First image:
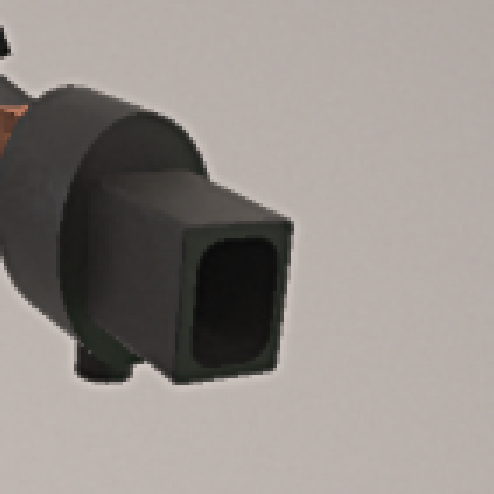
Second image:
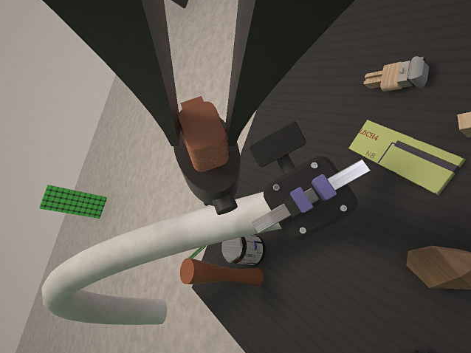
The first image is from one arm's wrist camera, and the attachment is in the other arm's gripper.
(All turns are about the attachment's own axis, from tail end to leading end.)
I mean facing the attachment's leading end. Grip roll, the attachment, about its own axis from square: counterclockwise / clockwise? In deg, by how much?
clockwise, 19°

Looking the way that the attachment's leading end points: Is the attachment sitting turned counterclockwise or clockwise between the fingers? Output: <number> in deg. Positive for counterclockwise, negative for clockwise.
19

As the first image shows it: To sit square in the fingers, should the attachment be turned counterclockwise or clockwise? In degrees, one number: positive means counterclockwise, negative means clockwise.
19

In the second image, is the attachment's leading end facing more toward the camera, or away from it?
away

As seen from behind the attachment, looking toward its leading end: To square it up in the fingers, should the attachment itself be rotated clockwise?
yes
